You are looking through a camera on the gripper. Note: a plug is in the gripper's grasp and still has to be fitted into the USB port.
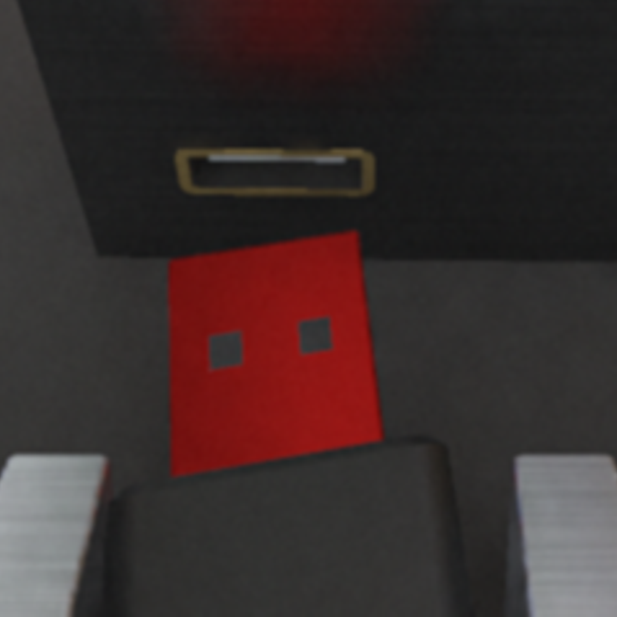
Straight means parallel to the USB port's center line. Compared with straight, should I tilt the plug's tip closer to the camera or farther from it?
Farther from the camera.
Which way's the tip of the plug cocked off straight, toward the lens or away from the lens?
Toward
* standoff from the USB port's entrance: 7 mm
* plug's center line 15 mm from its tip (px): [286, 542]
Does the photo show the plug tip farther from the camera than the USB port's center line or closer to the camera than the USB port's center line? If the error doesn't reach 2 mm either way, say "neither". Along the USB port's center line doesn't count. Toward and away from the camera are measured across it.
closer
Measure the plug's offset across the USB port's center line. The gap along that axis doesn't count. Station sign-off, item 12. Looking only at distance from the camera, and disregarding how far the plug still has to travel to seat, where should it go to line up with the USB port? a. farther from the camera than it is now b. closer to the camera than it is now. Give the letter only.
a
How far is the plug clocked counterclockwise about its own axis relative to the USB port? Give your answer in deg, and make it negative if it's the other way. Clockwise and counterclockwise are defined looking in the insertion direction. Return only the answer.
2
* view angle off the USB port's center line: 63°
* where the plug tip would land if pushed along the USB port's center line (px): [274, 150]
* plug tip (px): [266, 255]
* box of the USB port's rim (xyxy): [186, 155, 363, 189]
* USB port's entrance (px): [276, 172]
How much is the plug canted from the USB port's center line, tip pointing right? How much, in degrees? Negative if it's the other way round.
-9
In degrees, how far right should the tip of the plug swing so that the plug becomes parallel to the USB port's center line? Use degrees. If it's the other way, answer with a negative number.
9
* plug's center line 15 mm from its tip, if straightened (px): [243, 540]
